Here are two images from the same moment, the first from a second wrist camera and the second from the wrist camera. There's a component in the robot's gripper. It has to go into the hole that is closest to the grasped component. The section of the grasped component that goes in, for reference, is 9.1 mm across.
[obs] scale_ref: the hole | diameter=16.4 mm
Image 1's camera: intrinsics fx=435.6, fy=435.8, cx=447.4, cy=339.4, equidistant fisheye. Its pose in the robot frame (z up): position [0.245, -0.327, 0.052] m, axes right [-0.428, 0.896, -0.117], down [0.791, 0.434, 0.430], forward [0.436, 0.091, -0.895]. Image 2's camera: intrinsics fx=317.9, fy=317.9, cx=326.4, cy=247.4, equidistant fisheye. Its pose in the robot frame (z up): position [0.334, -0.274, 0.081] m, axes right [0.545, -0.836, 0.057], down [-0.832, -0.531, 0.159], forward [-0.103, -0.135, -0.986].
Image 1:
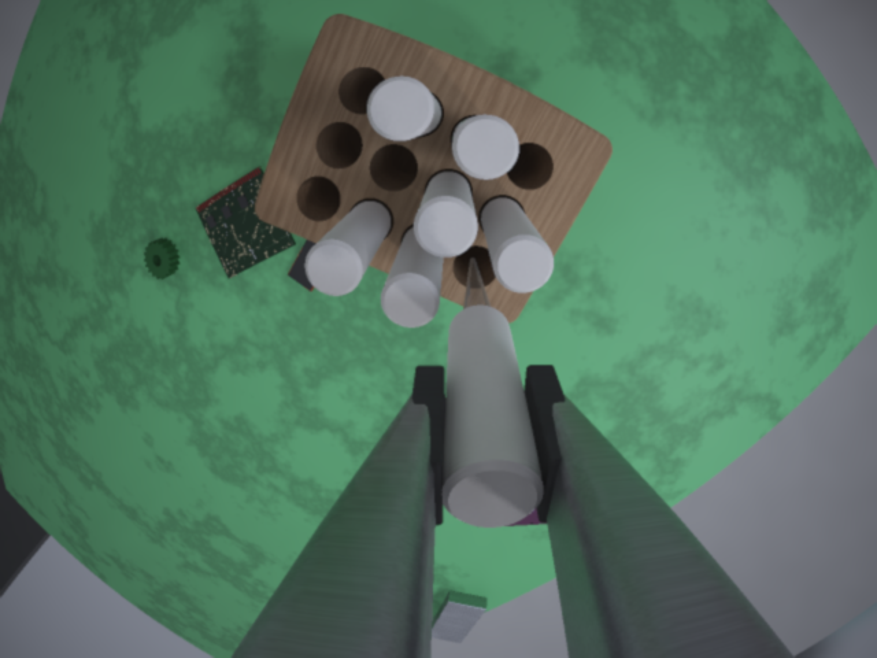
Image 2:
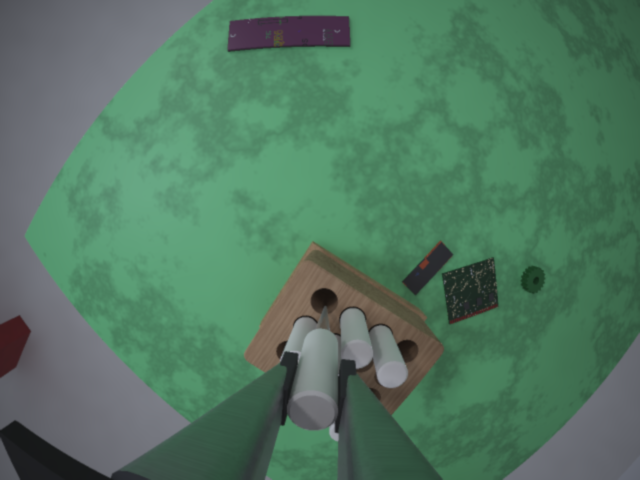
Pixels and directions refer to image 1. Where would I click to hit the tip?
[472, 260]

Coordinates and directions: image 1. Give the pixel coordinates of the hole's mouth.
[475, 267]

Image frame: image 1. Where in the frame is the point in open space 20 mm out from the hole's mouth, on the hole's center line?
[478, 288]

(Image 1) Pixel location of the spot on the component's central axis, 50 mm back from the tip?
[478, 323]

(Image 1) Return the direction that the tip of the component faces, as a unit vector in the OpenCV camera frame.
[0.02, -0.47, 0.88]

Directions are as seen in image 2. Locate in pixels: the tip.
[325, 307]

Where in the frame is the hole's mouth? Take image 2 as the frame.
[324, 301]

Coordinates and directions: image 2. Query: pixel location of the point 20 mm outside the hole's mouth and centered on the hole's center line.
[322, 311]

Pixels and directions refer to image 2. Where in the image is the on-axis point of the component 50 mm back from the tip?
[321, 339]

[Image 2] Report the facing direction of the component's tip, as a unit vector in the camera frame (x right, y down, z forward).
[0.03, -0.10, 0.99]

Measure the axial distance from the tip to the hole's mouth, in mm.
2 mm

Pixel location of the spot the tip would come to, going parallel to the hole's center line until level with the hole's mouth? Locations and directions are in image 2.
[325, 306]

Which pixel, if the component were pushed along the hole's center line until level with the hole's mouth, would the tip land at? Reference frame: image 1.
[472, 259]

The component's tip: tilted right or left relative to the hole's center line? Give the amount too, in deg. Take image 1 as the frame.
0°

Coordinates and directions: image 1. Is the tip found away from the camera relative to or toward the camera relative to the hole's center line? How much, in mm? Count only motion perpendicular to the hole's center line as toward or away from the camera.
Toward, 3 mm

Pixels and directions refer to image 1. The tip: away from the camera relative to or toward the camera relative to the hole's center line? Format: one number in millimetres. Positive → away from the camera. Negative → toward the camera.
-3

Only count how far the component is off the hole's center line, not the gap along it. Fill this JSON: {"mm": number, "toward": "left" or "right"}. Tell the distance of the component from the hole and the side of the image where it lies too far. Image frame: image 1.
{"mm": 1, "toward": "left"}

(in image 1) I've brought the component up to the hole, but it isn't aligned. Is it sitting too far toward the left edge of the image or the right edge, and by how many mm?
The left edge, 1 mm
